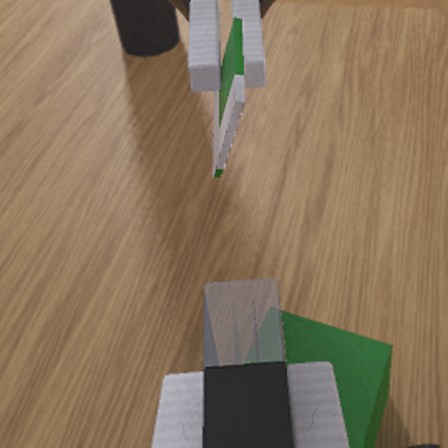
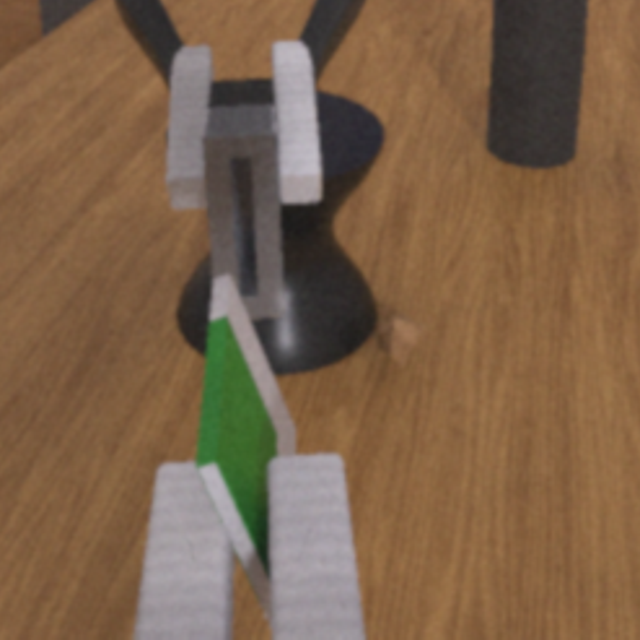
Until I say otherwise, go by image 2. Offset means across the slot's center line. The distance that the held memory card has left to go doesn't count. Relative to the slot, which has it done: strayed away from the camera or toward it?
toward
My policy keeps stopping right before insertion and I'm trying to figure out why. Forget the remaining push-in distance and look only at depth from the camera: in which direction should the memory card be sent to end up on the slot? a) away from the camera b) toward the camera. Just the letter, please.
a
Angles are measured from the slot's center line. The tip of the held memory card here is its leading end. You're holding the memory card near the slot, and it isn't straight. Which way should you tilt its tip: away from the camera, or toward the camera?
away
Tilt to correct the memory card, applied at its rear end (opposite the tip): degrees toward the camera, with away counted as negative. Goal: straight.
3°
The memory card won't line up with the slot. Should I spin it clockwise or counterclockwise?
Spin it 17° clockwise.
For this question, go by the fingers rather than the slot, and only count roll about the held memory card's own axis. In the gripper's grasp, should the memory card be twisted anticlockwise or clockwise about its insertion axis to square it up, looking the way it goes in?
Clockwise
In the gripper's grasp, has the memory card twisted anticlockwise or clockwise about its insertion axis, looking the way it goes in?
Anticlockwise
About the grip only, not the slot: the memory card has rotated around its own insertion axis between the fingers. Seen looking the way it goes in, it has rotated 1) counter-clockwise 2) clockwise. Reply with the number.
1
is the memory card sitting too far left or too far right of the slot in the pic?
too far right
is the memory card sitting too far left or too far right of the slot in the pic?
too far right
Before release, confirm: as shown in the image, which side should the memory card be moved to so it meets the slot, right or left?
Left
